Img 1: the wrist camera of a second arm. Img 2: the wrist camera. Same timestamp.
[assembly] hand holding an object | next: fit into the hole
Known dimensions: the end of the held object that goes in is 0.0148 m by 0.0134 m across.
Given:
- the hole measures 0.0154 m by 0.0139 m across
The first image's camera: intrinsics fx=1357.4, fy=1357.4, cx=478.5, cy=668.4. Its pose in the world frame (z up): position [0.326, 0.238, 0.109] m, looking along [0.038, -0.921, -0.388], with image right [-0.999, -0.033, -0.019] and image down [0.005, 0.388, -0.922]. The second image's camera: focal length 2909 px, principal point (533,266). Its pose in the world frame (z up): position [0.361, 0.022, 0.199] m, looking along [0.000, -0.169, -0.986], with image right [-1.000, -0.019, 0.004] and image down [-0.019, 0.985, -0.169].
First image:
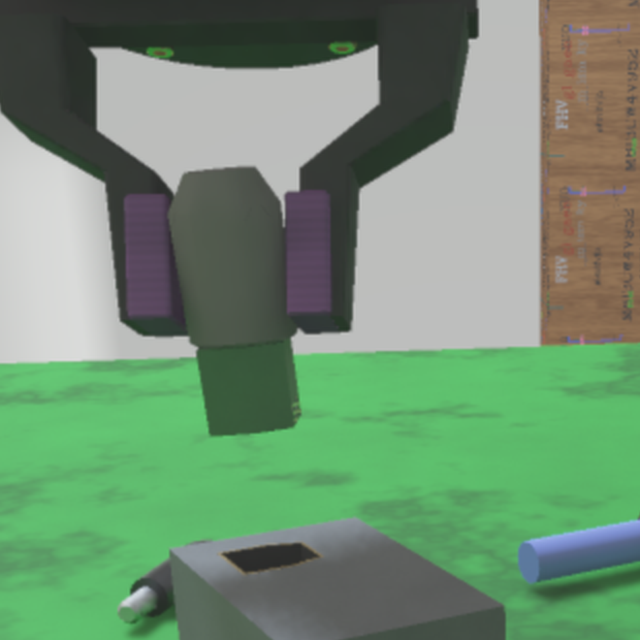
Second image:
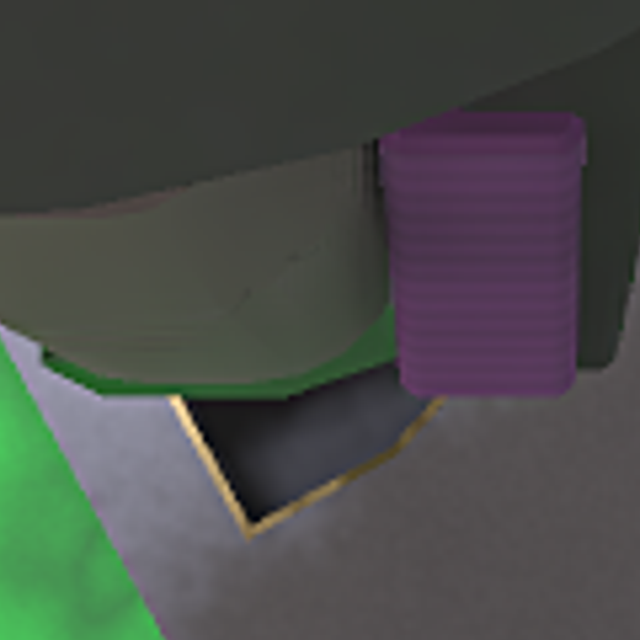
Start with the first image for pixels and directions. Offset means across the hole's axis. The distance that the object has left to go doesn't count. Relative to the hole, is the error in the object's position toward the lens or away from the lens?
Away from the lens
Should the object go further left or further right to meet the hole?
right
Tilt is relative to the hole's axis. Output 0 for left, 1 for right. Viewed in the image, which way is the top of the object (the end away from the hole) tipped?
0
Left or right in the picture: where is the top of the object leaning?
Left
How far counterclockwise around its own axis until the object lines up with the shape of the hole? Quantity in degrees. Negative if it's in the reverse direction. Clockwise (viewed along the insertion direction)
30
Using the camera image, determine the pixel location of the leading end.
(257,425)
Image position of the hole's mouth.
(272,556)
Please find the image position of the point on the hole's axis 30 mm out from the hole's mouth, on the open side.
(258,395)
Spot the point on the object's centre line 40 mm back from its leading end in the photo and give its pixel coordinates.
(222,190)
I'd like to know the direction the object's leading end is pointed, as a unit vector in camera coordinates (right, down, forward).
[0.08, 0.91, 0.40]
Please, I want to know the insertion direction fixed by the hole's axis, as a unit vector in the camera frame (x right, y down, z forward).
[0.02, 0.92, 0.39]
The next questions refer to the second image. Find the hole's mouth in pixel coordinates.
(309,357)
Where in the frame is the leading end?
(256,264)
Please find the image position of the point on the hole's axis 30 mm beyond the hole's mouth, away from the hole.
(264,271)
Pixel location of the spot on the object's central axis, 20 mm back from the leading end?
(186,195)
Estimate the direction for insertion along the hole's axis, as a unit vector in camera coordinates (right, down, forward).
[0.00, 0.17, 0.99]
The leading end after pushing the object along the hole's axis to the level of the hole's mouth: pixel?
(294,335)
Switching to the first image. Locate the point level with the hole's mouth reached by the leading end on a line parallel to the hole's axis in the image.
(268,554)
